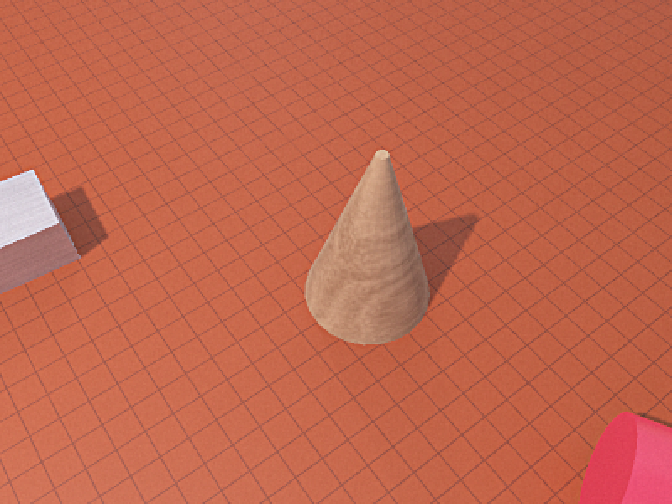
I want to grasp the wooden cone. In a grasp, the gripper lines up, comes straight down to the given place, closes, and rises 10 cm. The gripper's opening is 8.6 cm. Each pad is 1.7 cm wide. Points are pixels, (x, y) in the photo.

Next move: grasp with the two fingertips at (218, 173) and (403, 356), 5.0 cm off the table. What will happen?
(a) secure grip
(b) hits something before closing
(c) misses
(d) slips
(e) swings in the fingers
c
